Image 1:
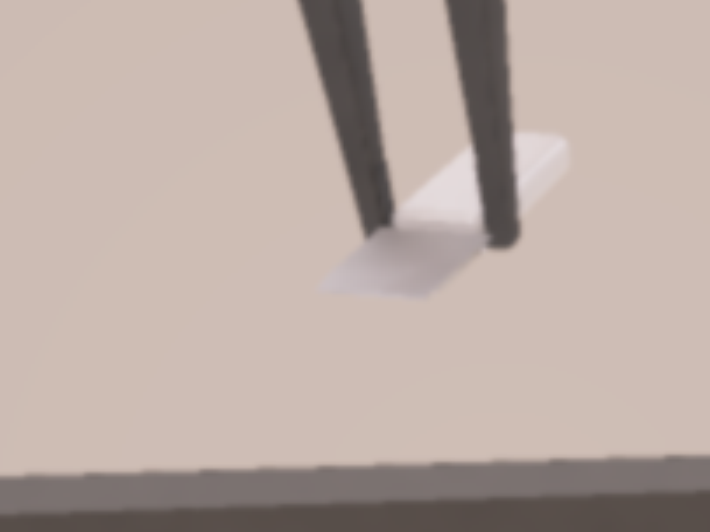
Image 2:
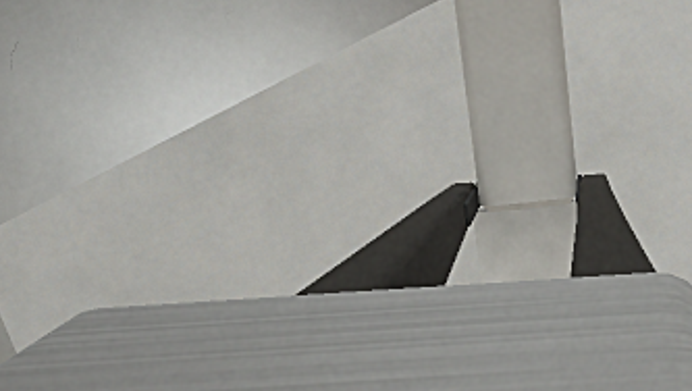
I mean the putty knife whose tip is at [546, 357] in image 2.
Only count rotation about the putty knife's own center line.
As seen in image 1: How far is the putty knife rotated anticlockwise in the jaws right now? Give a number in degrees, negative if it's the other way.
-6
